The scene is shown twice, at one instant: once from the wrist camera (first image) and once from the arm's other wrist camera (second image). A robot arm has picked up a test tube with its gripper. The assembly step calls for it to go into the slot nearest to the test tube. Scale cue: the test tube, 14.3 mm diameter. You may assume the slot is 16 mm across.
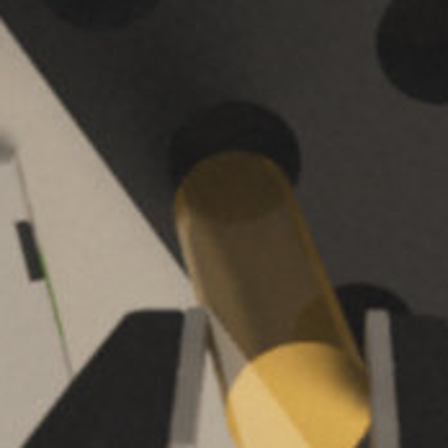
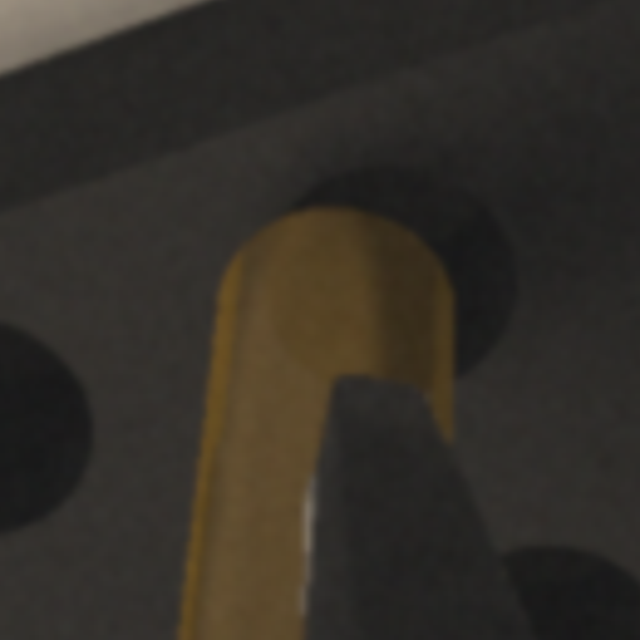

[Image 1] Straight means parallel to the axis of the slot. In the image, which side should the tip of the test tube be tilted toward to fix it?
Right

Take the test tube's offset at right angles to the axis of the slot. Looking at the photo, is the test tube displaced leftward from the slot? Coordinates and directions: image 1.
Yes

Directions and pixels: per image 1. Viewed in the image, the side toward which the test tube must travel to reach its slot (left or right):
Right

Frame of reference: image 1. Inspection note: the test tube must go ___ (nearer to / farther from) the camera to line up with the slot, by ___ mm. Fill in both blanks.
Nearer to, 3.3 mm

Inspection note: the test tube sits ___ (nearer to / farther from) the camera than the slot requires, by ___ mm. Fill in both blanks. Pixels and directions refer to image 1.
Farther from, 3.3 mm
